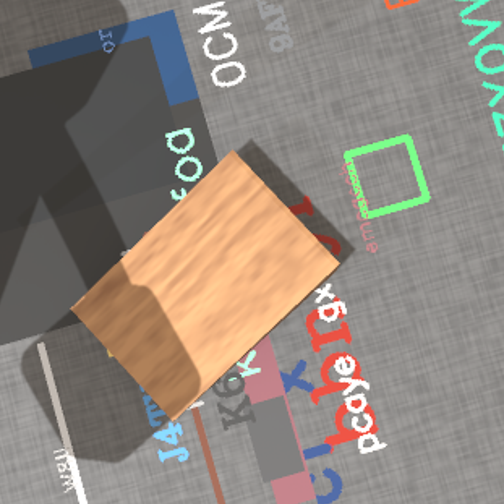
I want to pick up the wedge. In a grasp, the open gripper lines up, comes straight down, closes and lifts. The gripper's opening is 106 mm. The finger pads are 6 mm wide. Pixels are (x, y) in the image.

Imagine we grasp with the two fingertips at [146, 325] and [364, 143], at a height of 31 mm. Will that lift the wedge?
No
